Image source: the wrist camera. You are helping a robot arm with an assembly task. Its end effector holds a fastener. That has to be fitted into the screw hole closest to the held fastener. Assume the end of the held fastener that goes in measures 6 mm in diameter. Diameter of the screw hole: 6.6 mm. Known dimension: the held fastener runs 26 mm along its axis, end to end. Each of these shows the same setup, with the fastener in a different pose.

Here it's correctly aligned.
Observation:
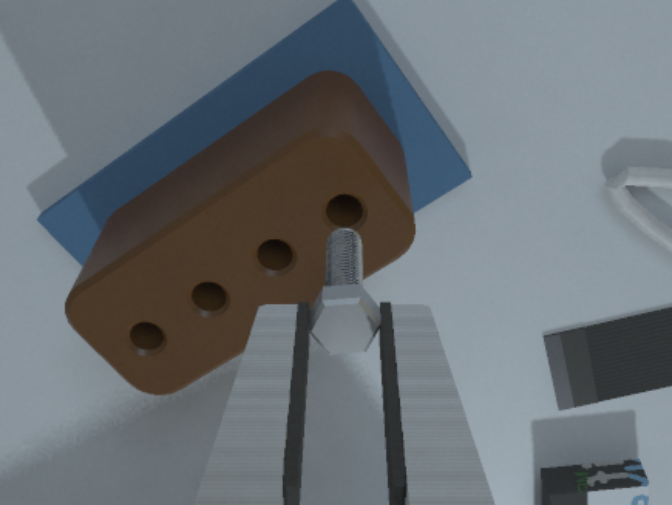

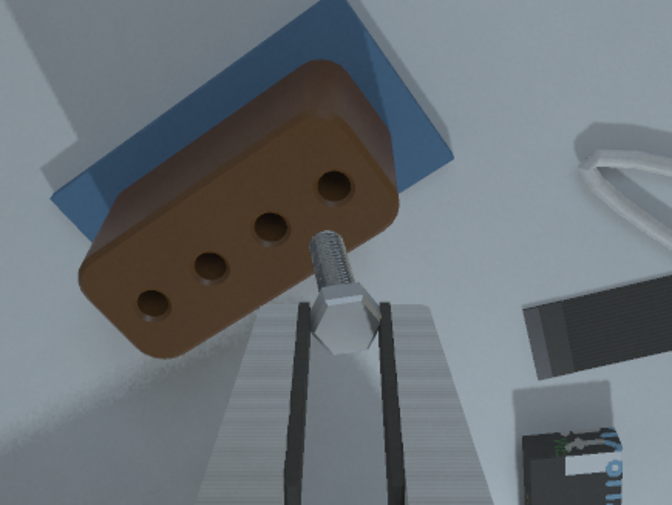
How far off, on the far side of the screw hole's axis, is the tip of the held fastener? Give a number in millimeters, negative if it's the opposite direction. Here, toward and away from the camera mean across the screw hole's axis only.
-1.8

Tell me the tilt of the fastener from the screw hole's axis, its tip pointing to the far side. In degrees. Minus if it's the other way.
+2
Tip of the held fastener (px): [326, 245]
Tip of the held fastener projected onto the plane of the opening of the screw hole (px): [329, 179]
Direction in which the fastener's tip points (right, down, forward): [-0.13, -0.46, 0.88]
